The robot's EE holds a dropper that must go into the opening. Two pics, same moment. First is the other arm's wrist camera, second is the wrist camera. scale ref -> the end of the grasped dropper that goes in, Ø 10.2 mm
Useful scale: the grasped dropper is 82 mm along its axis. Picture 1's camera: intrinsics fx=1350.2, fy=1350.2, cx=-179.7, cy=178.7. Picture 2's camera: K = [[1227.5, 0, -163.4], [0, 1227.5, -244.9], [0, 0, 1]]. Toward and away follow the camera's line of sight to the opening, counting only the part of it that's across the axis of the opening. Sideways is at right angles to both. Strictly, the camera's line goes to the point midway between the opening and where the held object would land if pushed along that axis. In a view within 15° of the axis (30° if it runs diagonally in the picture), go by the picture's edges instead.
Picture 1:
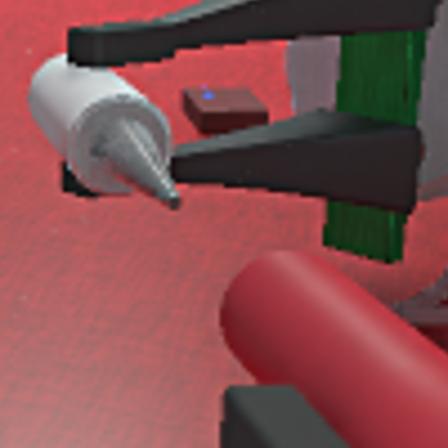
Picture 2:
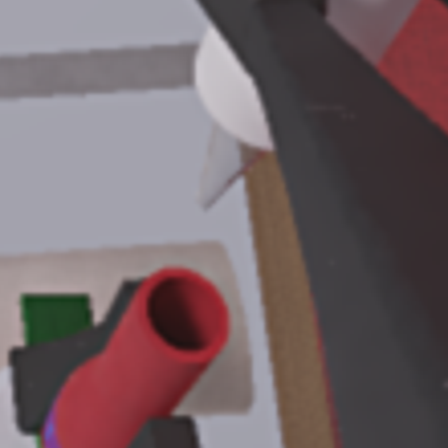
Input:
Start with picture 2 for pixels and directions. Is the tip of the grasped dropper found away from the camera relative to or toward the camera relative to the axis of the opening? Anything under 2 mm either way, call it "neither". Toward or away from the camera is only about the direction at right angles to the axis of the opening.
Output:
neither

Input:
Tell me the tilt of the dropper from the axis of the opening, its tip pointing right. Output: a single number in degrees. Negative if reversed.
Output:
1

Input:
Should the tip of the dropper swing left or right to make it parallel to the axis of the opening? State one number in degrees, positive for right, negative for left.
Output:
-1

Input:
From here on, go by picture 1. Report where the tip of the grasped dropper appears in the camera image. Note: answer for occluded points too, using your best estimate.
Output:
(174, 203)

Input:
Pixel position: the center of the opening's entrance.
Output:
(285, 313)

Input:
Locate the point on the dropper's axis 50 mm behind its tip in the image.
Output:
(103, 129)

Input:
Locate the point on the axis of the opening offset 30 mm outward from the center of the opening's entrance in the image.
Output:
(211, 242)

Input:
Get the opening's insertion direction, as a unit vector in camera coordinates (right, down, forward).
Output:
[0.00, 0.22, -0.97]

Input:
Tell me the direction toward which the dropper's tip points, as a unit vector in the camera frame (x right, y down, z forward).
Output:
[0.00, 0.24, -0.97]

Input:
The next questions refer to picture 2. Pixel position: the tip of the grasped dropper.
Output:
(203, 202)

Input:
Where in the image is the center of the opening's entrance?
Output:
(183, 313)

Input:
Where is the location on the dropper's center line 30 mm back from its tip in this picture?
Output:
(255, 105)

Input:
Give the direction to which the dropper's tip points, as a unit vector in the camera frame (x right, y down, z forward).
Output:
[0.00, 0.67, 0.74]

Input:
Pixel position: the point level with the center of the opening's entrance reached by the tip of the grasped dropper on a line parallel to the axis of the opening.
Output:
(153, 289)

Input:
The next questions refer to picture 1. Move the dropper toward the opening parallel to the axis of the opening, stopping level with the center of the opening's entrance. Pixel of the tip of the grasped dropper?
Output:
(254, 278)

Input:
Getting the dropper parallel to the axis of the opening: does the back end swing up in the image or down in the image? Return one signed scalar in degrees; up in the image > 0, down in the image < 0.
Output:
-1
